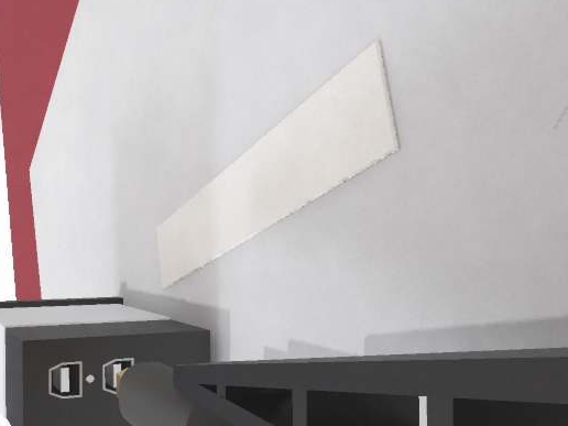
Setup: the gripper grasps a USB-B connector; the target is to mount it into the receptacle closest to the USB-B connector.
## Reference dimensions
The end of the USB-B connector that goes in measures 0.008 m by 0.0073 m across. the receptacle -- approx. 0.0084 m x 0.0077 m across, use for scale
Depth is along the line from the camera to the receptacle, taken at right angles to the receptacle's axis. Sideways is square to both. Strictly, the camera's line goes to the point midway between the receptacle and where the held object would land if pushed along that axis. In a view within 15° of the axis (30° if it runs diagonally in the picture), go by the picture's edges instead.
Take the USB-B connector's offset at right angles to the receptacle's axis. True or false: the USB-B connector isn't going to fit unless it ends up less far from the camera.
False

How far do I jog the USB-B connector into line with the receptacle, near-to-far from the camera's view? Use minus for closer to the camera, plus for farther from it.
+4.5 mm
